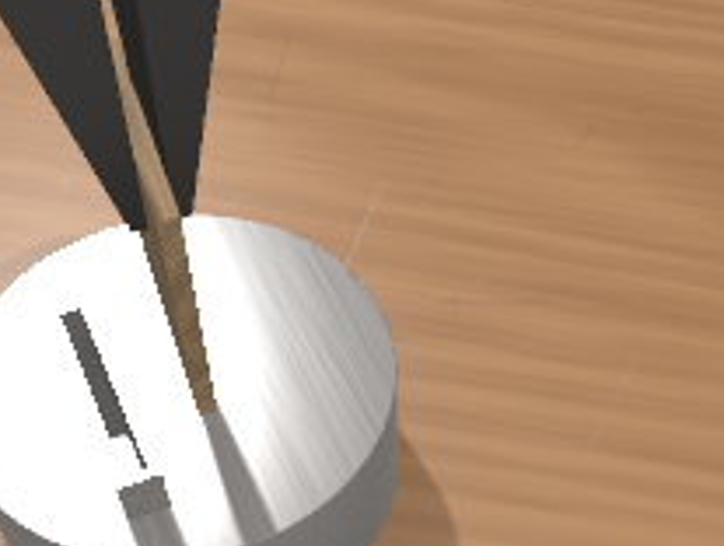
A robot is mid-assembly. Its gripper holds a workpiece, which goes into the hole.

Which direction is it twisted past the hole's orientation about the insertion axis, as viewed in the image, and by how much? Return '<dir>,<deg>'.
clockwise,5

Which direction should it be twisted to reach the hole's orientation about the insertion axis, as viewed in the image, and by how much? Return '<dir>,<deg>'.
counterclockwise,5

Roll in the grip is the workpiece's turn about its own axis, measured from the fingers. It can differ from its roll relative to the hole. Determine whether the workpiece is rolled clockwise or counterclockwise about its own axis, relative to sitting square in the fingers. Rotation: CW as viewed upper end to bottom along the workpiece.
clockwise

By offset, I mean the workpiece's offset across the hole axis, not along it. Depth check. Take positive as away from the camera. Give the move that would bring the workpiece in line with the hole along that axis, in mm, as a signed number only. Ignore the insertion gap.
-5.9

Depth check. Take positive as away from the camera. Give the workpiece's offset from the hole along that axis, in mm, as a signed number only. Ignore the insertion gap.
+5.9
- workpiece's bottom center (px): [179, 328]
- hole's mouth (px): [101, 388]
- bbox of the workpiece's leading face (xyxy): [143, 246, 218, 416]
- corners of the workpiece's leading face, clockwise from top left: [143, 251], [161, 246], [218, 411], [198, 416]
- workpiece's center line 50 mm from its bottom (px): [143, 161]
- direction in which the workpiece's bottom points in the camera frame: [-0.04, 0.52, 0.85]
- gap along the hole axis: 6.1 mm
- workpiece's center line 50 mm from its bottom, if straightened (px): [138, 151]
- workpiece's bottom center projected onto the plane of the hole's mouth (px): [183, 346]
